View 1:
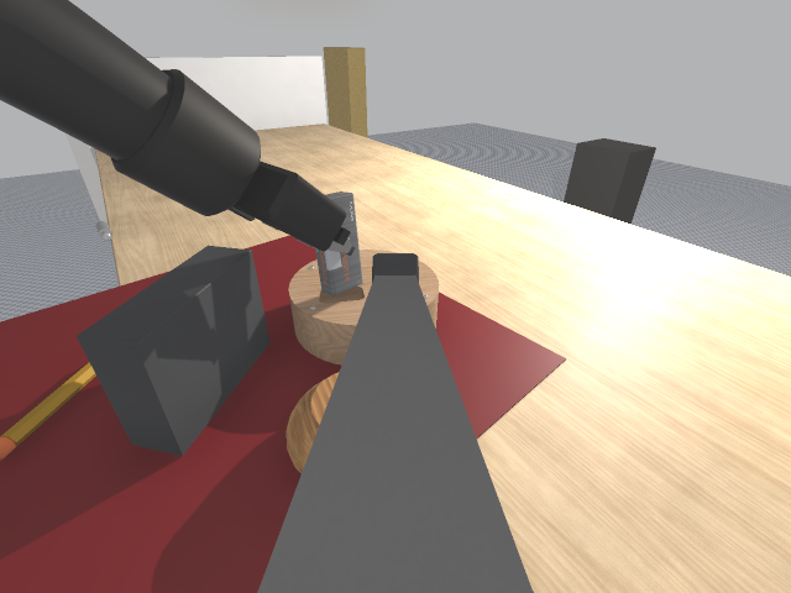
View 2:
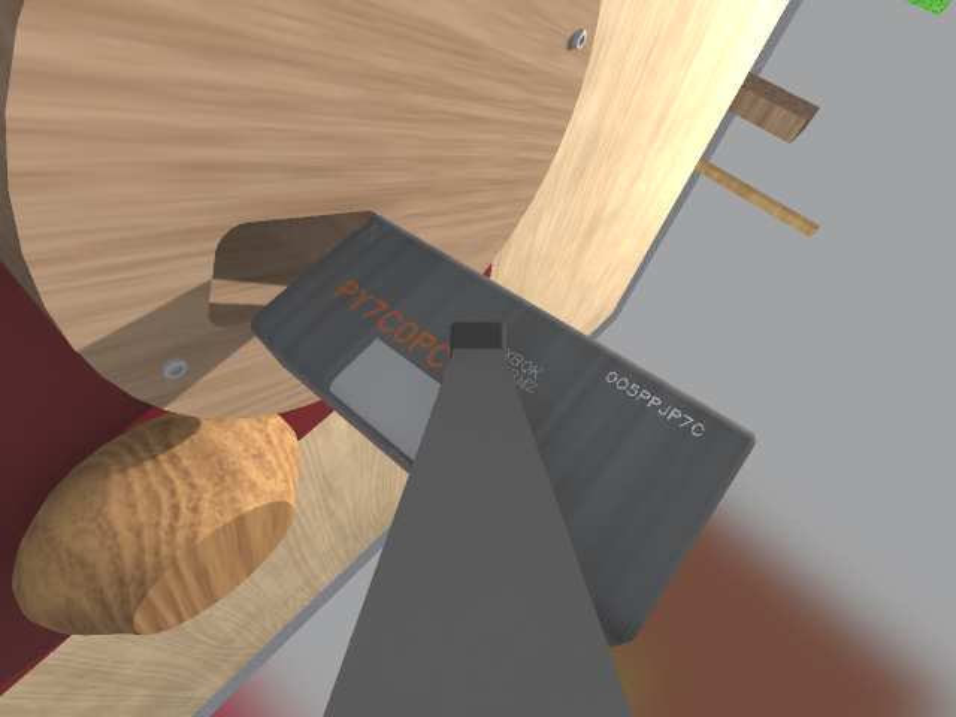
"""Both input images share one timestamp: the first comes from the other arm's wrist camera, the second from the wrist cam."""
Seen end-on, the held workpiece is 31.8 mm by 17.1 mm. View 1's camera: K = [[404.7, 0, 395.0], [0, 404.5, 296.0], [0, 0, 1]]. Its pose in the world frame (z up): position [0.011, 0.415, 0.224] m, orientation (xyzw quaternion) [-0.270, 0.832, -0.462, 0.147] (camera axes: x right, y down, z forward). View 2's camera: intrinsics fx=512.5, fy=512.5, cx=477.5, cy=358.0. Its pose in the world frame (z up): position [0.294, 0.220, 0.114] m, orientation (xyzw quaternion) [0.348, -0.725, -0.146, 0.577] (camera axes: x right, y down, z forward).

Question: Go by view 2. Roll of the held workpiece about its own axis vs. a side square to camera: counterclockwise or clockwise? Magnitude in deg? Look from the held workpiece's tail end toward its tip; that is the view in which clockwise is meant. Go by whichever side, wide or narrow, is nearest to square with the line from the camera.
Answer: 18° clockwise
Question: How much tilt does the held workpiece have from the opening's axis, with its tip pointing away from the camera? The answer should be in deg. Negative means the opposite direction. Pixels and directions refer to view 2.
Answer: 8
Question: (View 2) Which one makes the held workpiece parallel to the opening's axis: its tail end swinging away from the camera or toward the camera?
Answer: Away
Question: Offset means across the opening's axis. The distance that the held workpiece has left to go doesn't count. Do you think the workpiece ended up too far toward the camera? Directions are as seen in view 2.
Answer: No
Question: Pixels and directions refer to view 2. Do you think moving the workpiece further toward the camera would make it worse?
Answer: No
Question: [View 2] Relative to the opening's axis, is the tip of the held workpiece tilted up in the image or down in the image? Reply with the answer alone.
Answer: Down
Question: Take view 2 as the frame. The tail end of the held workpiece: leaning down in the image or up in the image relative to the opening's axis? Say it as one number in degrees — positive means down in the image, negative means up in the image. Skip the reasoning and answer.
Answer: -5
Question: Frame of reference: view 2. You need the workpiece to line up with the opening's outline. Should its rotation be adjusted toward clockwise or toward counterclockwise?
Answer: It should be adjusted toward clockwise.
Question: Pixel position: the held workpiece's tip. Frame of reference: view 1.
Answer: x=342, y=287
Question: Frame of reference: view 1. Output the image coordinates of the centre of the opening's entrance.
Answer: x=341, y=294
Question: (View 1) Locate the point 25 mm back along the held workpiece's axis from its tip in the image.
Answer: x=338, y=258
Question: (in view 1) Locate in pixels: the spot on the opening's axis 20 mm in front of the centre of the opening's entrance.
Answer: x=339, y=273
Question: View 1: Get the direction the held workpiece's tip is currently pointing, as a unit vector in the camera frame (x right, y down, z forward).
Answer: [0.07, 0.91, 0.41]
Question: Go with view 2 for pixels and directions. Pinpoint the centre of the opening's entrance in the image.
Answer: x=302, y=265
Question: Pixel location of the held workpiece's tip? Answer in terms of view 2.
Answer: x=331, y=291
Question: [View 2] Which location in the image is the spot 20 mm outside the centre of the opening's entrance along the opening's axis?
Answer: x=373, y=328
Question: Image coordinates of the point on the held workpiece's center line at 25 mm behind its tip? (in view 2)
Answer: x=425, y=358
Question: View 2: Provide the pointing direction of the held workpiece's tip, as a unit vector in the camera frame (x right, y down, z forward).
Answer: [-0.76, -0.51, 0.41]
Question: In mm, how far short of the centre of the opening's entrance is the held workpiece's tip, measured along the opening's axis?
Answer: 7 mm
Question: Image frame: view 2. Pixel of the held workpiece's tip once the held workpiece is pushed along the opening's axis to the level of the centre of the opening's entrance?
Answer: x=307, y=269
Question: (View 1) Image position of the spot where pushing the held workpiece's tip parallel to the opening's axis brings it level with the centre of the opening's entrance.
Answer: x=343, y=295
